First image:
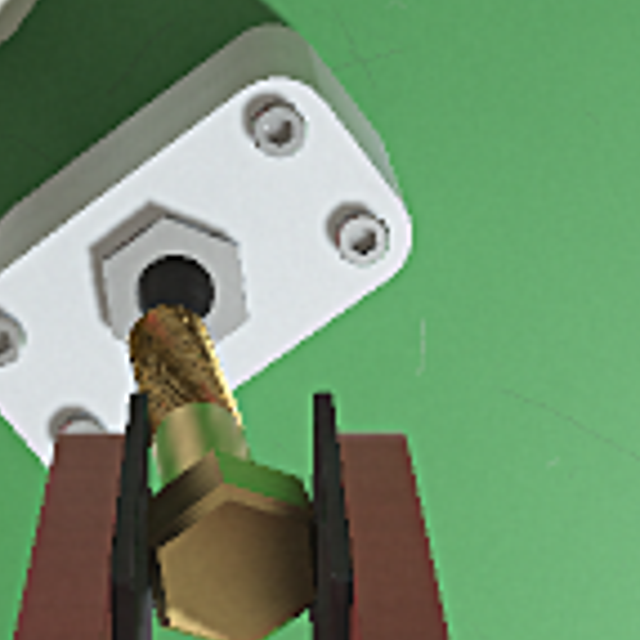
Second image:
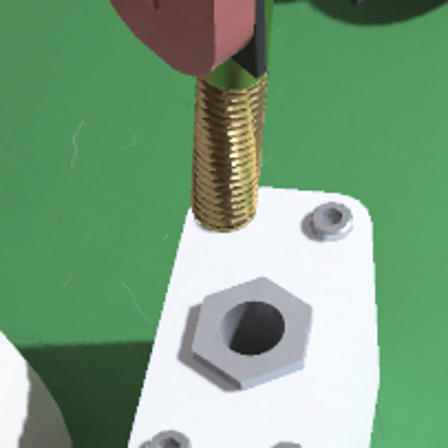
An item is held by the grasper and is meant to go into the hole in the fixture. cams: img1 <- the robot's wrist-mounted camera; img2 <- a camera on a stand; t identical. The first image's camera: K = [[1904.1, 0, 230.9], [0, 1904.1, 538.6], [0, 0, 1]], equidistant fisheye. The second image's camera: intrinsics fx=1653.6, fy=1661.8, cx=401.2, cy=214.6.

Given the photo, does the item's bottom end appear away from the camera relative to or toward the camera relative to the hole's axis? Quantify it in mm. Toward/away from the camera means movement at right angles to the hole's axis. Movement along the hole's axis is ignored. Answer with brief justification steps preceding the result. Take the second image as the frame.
The second image: tip at [223, 209], hole at [252, 327]
The first image: tip at [168, 342], hole at [175, 292]
Let g be the gap along the axis, d the offset away from the second image's camera, and s the offset to the right in the second image
s ≈ -1.1 mm
In the second image it looks 14.4 mm out along the axis: 0.57 g + 0.82 d = 14.4
In the first image it looks 4.7 mm out along the axis: 0.29 g - 0.84 d + 0.46 s = 4.7
Solving: g = 22.8 mm, d = 1.7 mm
Answer: 1.7 mm away
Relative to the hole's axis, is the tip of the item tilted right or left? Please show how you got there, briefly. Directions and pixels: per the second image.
Tip at [223, 209]
20 mm back along its center line: [231, 89]
If it were straight, that would be at [205, 96]
The difference has a component of 26.8 px right
At about 9.13 px/mm, that's 26.8 / 9.13 = 2.9 mm
Its back end leans asin(2.9 / 20) = 8° that way, so its tip points left
Answer: Left
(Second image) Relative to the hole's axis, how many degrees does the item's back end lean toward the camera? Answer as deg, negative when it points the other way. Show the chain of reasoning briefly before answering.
If it were straight, the item would be seen about 39° from end-on
It's seen about 41° from end-on
Its back end leans 41 - 39 = 2° away from the camera, so its tip points toward the camera
Answer: -2
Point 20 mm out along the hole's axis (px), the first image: [169, 352]
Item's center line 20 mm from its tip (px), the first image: [193, 427]
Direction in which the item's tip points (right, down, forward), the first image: [-0.14, -0.45, 0.88]
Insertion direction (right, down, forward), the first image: [0.00, -0.41, 0.91]
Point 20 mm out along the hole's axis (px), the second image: [237, 234]
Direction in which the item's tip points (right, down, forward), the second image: [-0.12, 0.66, 0.75]
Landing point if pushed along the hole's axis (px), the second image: [242, 319]
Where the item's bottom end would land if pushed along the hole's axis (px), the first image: [174, 274]
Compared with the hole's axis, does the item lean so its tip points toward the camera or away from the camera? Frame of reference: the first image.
Toward
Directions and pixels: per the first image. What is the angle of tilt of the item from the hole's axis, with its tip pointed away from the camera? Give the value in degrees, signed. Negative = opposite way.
-2
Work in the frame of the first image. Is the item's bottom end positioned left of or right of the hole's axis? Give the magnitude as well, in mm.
0.2 mm left
